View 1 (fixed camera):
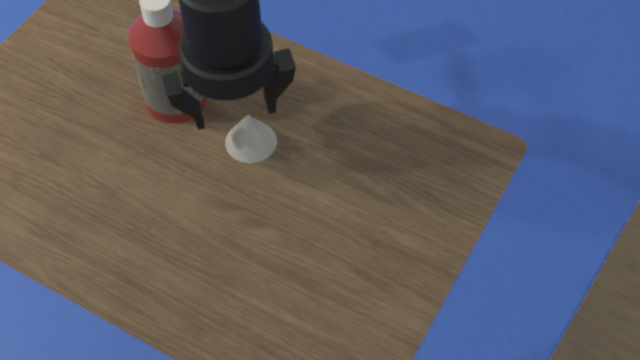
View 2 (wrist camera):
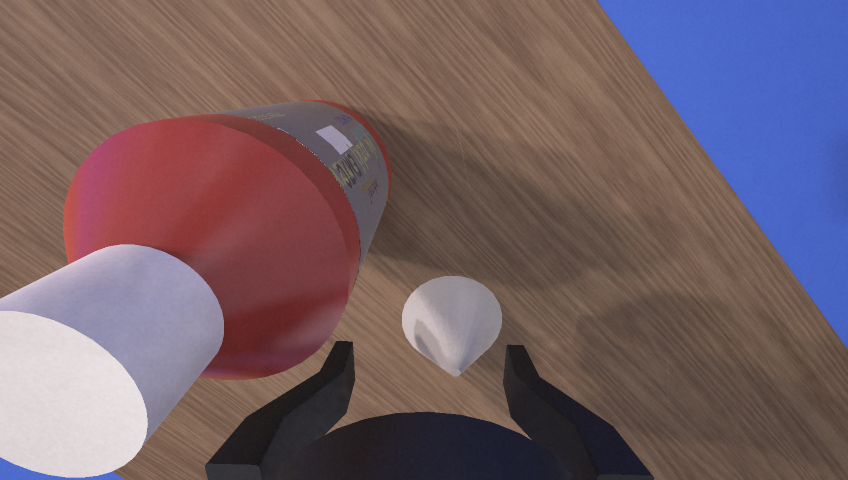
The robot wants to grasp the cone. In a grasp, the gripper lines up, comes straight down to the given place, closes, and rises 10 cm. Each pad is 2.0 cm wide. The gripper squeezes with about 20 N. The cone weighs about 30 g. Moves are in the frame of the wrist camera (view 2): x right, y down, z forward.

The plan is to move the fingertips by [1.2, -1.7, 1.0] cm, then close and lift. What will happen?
It slips out as the fingers close.

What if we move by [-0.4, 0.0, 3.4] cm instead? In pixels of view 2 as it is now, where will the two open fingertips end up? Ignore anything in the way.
[358, 341] and [484, 344]

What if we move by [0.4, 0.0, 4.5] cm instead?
[375, 336] and [494, 338]

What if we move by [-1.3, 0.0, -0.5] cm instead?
[320, 365] and [475, 368]

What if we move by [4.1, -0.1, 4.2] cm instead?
[444, 336] and [565, 339]
